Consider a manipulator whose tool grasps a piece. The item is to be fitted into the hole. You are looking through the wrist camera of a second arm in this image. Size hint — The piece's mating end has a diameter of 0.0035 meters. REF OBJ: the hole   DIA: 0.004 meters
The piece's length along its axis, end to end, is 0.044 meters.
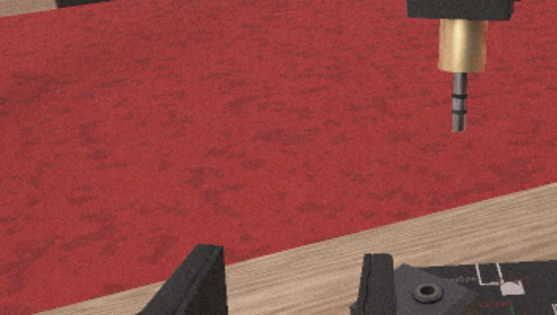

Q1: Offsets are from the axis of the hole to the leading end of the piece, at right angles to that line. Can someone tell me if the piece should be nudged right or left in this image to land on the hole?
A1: It should be nudged left.
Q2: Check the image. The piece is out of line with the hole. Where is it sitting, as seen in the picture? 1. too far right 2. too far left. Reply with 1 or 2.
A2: 1
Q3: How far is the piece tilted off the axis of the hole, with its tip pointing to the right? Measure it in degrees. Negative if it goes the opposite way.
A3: -3
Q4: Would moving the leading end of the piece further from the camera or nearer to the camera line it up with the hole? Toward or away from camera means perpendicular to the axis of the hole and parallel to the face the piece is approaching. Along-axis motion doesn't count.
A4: nearer
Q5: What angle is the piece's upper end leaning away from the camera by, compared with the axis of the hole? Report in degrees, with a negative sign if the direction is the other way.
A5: +9
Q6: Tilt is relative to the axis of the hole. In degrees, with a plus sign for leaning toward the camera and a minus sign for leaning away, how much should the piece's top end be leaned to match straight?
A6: +9°
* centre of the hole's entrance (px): [427, 290]
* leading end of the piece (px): [457, 131]
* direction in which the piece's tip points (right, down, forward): [-0.02, 0.93, 0.37]
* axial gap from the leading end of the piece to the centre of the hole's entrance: 4.40 cm
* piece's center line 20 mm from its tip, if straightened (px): [458, 43]
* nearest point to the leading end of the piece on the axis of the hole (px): [423, 133]
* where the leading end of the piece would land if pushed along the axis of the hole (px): [457, 287]
